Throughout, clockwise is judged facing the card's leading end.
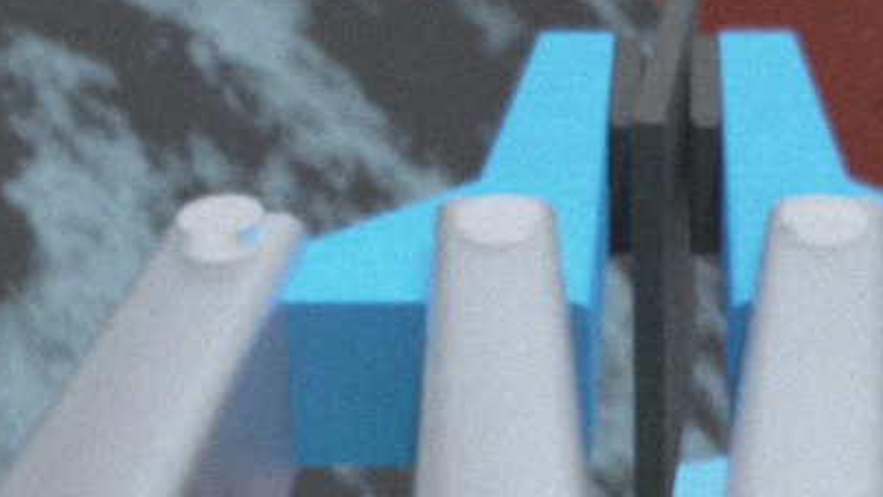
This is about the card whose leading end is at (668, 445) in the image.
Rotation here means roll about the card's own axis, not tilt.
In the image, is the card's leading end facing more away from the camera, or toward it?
Away

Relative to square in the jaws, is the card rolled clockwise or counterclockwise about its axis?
Counterclockwise
